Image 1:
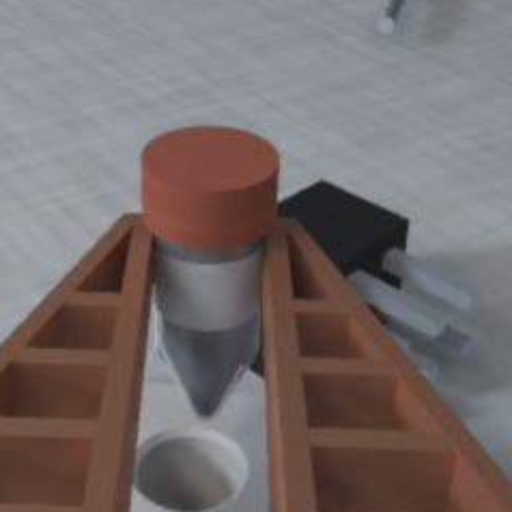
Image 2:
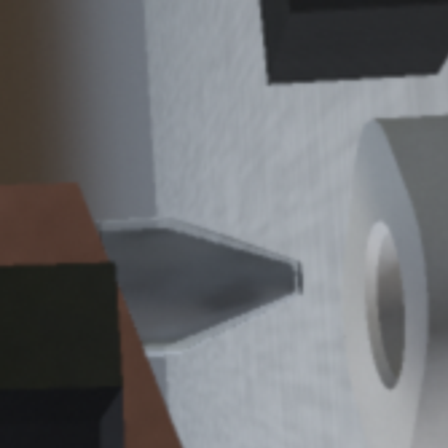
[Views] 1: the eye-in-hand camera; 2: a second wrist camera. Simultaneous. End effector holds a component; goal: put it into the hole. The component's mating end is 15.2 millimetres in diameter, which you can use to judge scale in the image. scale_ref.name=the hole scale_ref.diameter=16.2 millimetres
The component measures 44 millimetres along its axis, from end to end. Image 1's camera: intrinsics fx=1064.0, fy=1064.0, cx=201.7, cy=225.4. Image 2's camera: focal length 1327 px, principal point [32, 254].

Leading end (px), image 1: [205, 413]
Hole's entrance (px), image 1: [189, 467]
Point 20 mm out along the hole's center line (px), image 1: [189, 366]
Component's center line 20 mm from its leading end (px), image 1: [207, 307]
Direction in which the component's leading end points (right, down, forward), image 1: [-0.01, 0.85, 0.53]
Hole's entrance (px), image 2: [383, 305]
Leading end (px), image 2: [300, 278]
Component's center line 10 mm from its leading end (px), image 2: [209, 283]
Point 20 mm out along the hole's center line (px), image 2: [200, 315]
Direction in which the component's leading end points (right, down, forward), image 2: [1.00, -0.06, -0.03]
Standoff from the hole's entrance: 9 mm
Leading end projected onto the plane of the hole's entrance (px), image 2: [379, 273]
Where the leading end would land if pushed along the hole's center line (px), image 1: [204, 455]
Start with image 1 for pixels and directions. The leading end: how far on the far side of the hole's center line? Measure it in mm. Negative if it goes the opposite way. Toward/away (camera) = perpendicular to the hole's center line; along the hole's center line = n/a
3
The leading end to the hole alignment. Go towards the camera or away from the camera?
Towards
